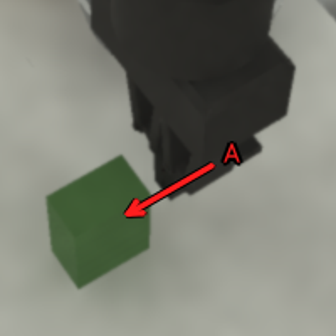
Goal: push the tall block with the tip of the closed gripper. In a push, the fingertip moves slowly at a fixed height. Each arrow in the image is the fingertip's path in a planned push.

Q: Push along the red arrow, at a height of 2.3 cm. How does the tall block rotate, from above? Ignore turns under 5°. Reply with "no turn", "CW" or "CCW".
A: no turn
